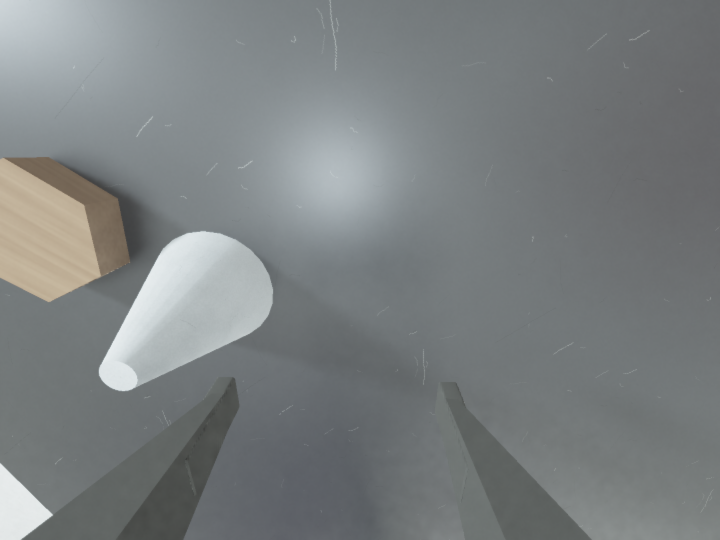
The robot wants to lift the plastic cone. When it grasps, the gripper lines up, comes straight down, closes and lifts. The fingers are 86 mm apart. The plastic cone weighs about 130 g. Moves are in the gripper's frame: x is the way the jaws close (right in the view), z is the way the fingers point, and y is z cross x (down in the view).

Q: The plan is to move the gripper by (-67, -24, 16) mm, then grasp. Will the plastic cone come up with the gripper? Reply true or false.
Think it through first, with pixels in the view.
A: Open fingertips: (98, 322) and (285, 326)
Their height above the table: 54 mm
Way in: clear.
The fingers overlap it by 26 mm from their tips.
Width at the pads: 33 mm
Once gripped, the pads press on it about 20° from head-on.
Weight: about 130 g
Center of mass: (193, 307), 7 mm horizontally from the middle of where it's gripped
The pads can hold that.
Answer: true

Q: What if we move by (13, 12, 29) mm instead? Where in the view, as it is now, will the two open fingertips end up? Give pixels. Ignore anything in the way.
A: (286, 371) and (446, 374)

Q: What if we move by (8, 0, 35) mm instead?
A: (276, 345) and (436, 348)
